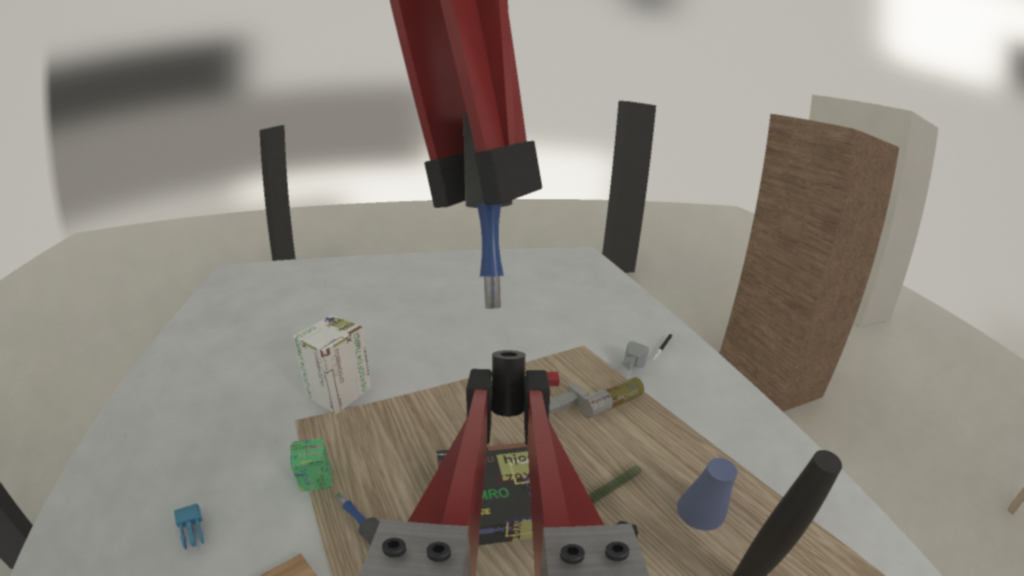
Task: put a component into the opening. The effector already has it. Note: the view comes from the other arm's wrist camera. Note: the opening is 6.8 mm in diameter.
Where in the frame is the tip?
(493, 308)
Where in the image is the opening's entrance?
(508, 354)
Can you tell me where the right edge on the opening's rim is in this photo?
(517, 354)
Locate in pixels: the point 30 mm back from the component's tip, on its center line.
(489, 226)
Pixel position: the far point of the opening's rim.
(508, 352)
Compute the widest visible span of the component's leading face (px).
16 px
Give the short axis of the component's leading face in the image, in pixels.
1 px
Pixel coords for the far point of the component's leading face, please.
(493, 307)
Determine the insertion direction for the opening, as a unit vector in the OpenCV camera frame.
[-0.02, 0.99, 0.12]
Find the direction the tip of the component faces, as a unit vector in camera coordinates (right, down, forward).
[0.04, 1.00, 0.05]
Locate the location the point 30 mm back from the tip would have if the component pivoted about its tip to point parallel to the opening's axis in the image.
(494, 225)
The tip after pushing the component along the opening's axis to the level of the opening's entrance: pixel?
(492, 359)
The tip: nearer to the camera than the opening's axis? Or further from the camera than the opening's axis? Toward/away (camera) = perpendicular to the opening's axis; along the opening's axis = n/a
Nearer
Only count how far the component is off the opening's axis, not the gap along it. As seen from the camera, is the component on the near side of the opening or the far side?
near
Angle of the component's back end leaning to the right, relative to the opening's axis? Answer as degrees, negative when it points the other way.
-3.3
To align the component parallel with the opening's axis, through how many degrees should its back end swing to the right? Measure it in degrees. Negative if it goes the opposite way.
3.3
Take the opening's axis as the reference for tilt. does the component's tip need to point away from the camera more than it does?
yes
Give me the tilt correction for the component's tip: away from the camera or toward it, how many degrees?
Away from the camera, 4.1°
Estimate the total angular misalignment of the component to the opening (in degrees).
5.3°
